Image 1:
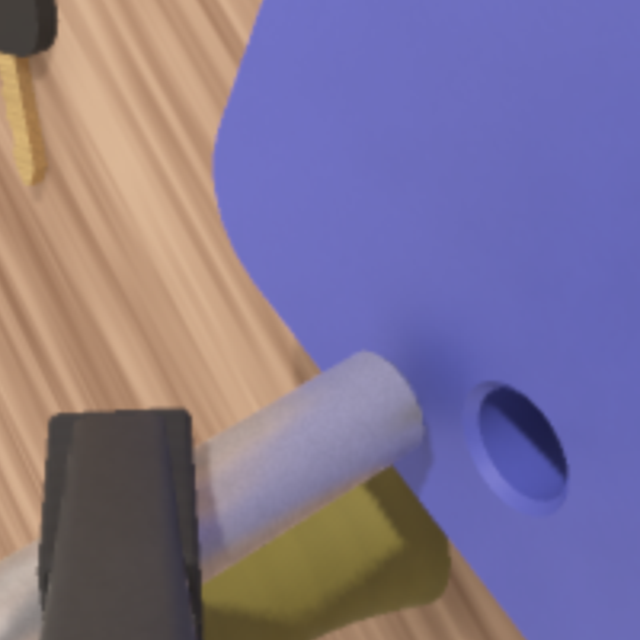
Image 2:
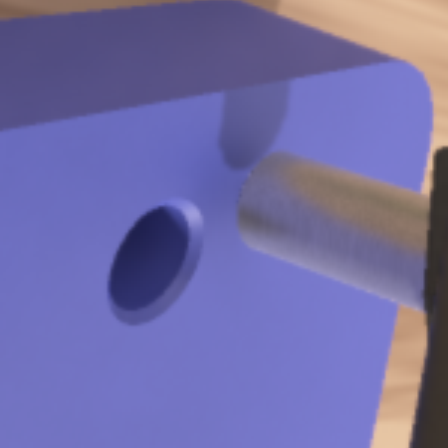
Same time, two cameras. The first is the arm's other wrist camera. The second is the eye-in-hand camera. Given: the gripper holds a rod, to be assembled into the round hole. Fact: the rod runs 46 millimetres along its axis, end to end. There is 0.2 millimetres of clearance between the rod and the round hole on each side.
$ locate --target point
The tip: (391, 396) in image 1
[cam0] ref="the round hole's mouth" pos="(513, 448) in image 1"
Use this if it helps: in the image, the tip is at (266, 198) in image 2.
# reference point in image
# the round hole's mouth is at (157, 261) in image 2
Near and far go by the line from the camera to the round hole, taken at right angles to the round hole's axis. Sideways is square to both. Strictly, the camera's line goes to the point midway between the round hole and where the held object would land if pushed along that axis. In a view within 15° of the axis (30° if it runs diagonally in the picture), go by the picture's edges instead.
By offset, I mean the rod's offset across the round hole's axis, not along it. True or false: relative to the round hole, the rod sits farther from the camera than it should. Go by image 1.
True

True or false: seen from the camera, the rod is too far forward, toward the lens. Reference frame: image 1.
False

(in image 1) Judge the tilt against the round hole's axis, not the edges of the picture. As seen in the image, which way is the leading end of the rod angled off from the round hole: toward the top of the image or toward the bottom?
top

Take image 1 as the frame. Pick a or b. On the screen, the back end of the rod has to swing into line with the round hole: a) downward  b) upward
b

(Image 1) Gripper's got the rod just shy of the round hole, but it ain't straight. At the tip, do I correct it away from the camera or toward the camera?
Away

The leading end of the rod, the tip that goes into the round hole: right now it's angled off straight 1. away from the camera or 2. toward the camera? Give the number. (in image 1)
2

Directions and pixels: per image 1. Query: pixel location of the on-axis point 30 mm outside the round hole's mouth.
(198, 617)

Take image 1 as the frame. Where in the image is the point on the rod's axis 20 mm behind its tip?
(195, 516)

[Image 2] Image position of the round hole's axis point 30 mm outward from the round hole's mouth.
(443, 409)

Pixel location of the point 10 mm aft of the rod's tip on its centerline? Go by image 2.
(351, 227)

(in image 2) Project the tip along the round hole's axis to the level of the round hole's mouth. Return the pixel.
(244, 187)

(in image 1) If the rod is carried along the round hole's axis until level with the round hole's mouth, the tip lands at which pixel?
(416, 385)

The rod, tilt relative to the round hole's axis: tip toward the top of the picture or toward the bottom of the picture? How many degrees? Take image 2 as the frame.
4 degrees down
